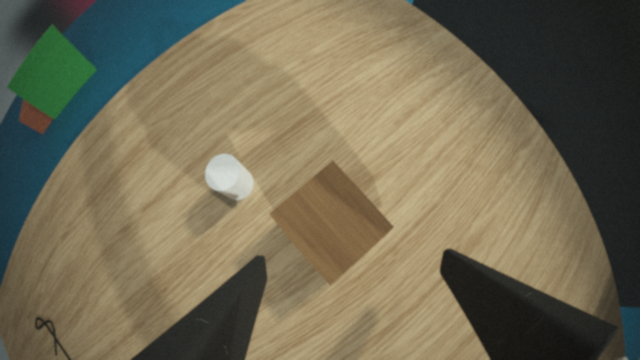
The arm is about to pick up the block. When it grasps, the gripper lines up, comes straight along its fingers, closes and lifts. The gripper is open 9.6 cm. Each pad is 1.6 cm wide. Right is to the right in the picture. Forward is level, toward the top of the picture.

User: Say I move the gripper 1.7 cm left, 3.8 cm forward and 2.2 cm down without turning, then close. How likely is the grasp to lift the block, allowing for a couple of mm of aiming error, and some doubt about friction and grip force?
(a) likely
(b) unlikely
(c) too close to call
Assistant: a

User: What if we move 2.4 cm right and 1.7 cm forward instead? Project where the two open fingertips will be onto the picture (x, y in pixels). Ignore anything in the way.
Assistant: [312, 237] and [474, 228]

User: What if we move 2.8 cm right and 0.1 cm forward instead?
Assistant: [320, 267] and [480, 253]

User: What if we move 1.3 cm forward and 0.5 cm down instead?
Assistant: [268, 243] and [436, 238]

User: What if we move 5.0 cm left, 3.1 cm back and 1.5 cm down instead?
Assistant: [198, 305] and [351, 315]
